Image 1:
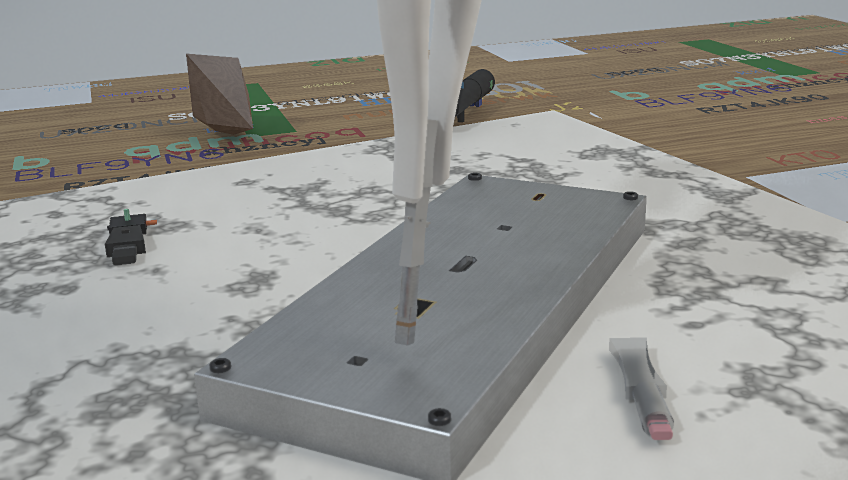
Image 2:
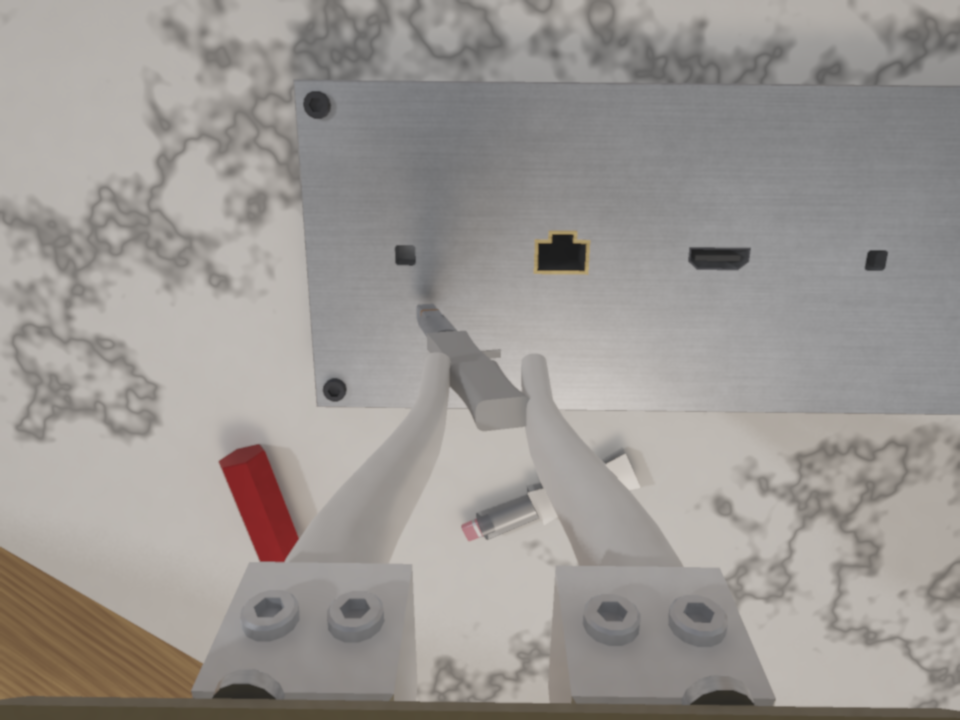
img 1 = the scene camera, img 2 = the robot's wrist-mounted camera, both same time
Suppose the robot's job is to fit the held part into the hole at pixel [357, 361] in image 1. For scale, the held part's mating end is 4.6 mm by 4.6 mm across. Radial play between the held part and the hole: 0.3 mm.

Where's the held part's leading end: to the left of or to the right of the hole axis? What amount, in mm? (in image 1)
14 mm right

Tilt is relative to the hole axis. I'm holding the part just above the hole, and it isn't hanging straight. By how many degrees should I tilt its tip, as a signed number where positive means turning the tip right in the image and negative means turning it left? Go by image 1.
7.7°

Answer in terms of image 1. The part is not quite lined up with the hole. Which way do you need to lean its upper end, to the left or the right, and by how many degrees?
To the left, 7.7°

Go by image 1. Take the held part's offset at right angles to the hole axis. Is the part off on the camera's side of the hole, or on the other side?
the camera's side

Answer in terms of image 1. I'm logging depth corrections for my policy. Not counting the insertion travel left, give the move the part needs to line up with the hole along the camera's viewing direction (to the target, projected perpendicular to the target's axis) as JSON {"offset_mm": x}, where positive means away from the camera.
{"offset_mm": 2}

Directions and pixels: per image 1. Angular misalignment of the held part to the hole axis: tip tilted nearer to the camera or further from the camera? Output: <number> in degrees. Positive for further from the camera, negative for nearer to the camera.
-14.2

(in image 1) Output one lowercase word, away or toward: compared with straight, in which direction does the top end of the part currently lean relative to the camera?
away

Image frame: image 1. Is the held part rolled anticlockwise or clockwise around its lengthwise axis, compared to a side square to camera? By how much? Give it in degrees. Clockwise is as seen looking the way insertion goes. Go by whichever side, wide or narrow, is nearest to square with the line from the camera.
Unclear from this view: somewhere between 47.0° clockwise and 17.0° clockwise. A closer look or another angle would help.
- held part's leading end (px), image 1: (404, 342)
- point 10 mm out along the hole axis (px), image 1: (355, 330)
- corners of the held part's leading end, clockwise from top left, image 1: (393, 342), (400, 340), (414, 343), (407, 345)
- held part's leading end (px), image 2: (425, 312)
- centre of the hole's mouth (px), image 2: (405, 255)
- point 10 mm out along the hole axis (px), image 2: (400, 263)
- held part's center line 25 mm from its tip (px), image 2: (448, 342)
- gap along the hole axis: 6 mm
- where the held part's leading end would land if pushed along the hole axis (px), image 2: (427, 306)
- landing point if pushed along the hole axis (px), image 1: (405, 361)

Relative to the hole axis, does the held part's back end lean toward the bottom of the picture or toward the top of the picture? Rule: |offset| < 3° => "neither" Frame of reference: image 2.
neither
